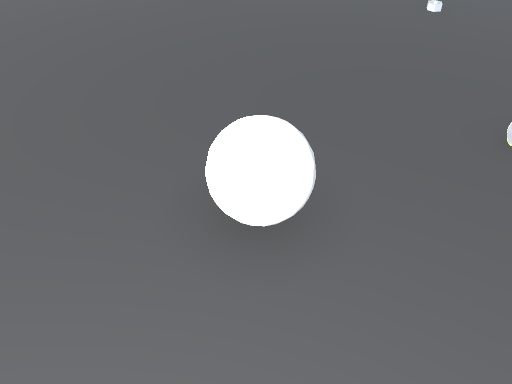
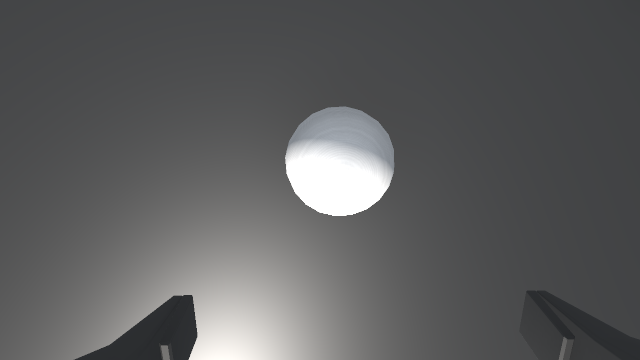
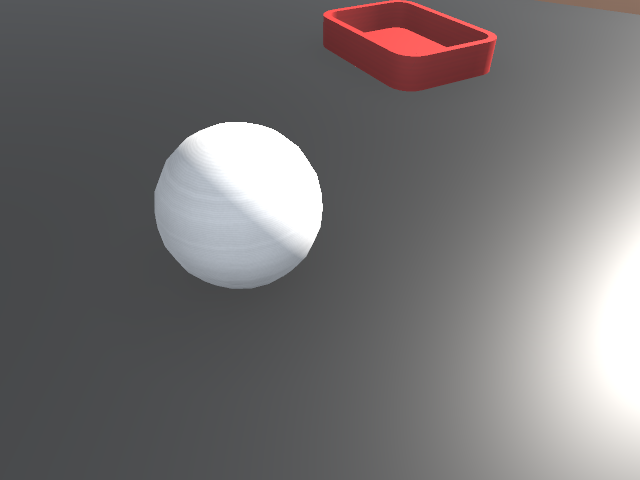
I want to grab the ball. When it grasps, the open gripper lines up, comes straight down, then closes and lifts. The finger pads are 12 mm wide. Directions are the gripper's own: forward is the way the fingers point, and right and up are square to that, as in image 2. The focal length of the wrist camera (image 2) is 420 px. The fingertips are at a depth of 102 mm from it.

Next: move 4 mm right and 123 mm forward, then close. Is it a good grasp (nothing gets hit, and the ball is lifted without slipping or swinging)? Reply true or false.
false
